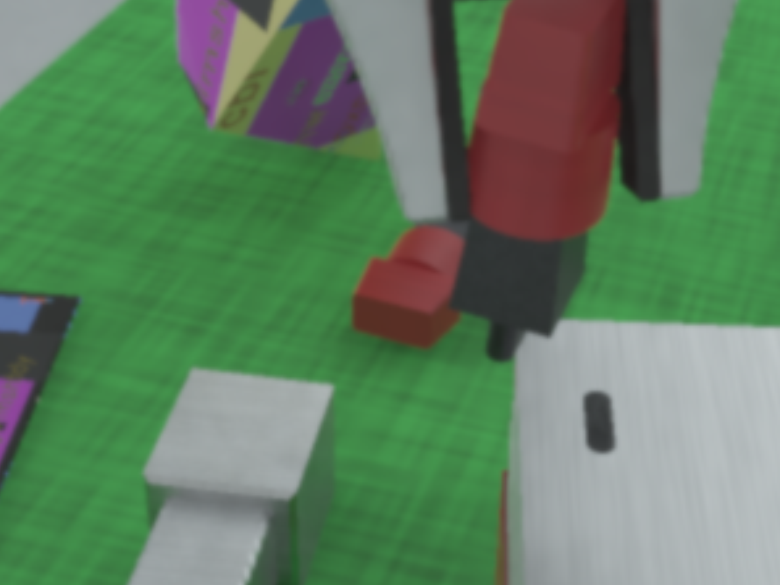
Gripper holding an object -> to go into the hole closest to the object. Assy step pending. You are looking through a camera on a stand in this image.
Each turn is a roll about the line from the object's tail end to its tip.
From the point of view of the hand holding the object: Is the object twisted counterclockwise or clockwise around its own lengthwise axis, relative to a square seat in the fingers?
clockwise
